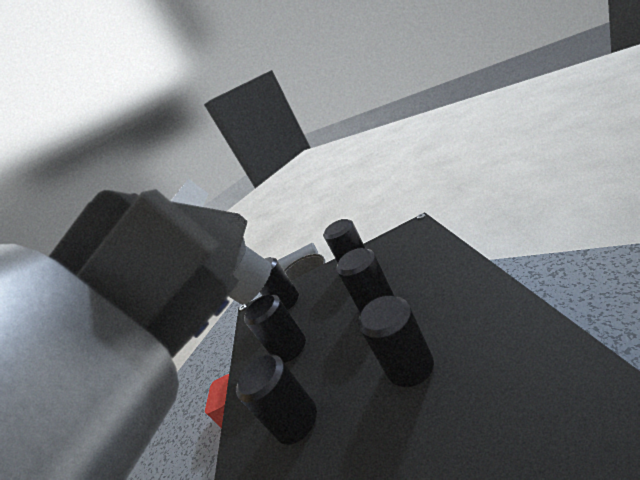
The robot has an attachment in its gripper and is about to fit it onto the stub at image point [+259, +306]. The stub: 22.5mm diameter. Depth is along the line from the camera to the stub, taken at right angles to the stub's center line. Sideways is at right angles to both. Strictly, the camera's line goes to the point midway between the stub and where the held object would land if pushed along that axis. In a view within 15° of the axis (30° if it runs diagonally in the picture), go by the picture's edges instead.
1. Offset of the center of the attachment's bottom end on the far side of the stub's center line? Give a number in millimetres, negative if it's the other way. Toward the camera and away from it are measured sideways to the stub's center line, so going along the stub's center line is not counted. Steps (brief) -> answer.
Bottom at (255, 282), stub at (259, 306)
Gap along the axis ≈ 5.6 mm
Pushed straight on, it lands at (260, 289)
Its miss has a component of 13.1 px to the far side
Scale that way ≈ 0.81 px/mm
Offset = 13.1 / 0.81 = 16.2 mm
So: 16.2
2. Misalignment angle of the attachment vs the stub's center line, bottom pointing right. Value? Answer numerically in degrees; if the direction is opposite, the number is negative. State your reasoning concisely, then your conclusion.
Bottom at (255, 282)
10 mm back along its center line: (241, 274)
If it were straight, that would be at (246, 270)
The difference has a component of 5.9 px left
At about 1.78 px/mm, that's 5.9 / 1.78 = 3.3 mm
Its rear end leans asin(3.3 / 10) = 19° that way, so its bottom points right
So: 19
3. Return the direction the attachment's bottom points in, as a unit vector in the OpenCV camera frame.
[0.71, 0.57, 0.41]
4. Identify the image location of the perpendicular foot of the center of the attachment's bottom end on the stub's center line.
(254, 299)
